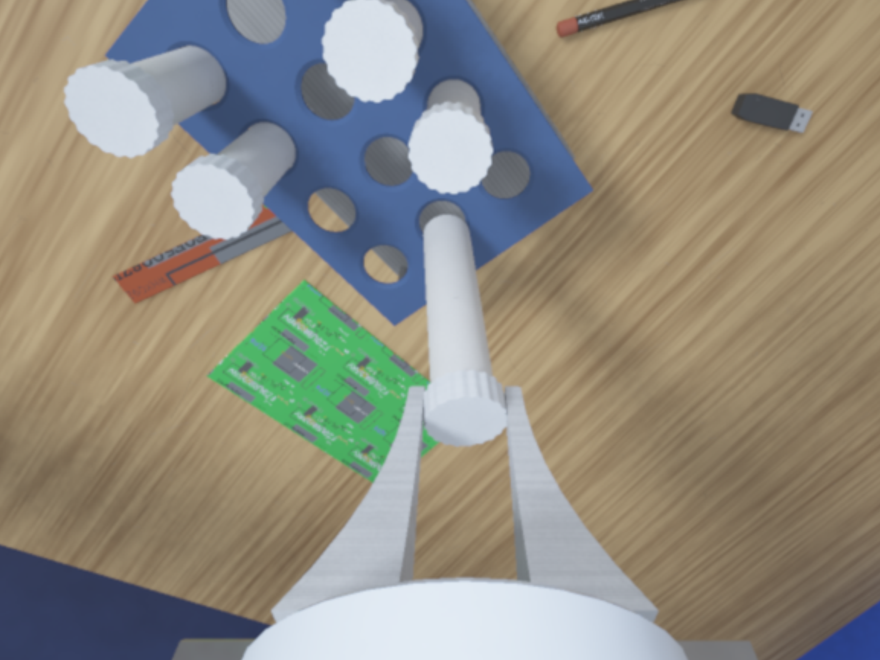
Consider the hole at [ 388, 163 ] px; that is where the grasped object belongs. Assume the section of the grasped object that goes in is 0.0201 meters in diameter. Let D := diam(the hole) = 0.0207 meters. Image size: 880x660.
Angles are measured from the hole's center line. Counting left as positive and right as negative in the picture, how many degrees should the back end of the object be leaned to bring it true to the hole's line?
7°
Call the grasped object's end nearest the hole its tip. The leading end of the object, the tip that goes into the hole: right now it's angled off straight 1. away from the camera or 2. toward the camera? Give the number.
2
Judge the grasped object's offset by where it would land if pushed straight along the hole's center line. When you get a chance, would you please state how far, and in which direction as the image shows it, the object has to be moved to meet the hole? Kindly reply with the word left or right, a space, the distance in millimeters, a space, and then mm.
left 29 mm
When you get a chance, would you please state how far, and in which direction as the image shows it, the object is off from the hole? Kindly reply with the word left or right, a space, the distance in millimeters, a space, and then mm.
right 29 mm
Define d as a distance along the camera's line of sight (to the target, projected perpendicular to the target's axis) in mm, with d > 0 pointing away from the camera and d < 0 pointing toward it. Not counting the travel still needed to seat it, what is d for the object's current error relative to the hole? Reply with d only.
24
